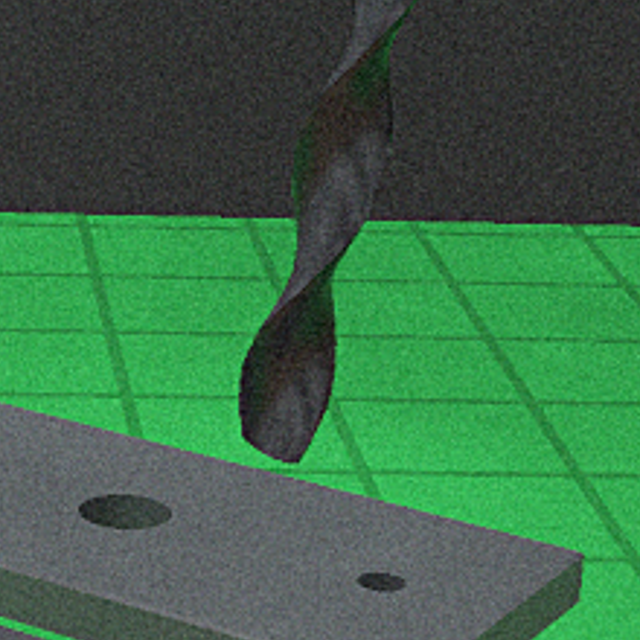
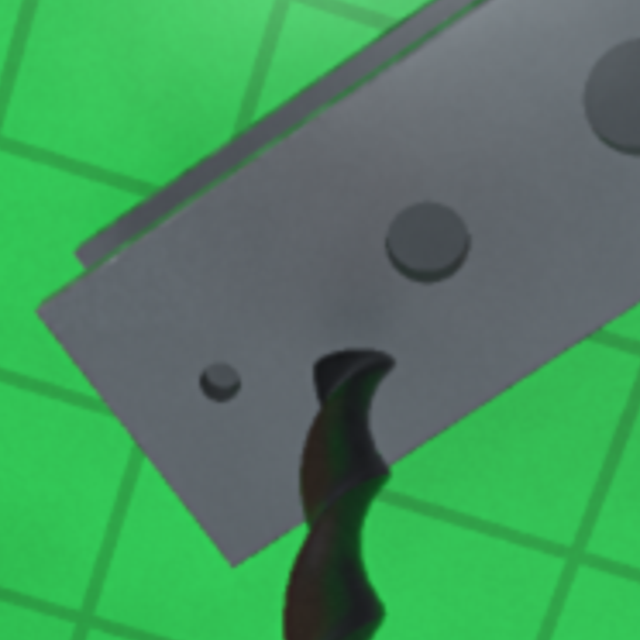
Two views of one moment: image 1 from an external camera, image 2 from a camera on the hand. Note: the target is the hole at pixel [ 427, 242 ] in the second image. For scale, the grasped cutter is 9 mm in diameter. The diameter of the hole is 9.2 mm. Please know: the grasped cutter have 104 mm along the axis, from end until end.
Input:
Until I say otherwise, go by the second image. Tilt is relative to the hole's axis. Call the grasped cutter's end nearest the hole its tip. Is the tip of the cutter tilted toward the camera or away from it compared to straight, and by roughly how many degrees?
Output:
Toward the camera, 10°

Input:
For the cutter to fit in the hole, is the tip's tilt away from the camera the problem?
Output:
No

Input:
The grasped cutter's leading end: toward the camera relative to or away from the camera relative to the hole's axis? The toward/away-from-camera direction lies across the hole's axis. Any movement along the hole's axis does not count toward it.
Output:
Away

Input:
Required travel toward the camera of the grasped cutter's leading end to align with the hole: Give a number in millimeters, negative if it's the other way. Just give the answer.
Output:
11.4

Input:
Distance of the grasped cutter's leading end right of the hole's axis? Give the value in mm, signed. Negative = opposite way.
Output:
-7.9

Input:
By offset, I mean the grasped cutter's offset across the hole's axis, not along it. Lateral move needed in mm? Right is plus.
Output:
7.9 mm
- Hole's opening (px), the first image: [125, 511]
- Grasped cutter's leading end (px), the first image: [269, 447]
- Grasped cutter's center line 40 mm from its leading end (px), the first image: [369, 45]
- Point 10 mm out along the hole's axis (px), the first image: [129, 415]
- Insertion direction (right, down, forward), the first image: [-0.04, 0.96, 0.29]
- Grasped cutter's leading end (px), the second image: [354, 365]
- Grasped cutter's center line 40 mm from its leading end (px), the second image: [337, 584]
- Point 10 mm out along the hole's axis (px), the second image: [429, 266]
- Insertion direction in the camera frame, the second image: [0.01, -0.24, 0.97]
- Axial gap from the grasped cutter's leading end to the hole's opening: 8.3 mm
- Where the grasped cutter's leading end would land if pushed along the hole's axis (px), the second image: [355, 342]
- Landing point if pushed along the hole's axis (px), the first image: [264, 528]

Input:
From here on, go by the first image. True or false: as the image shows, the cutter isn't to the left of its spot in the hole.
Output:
True
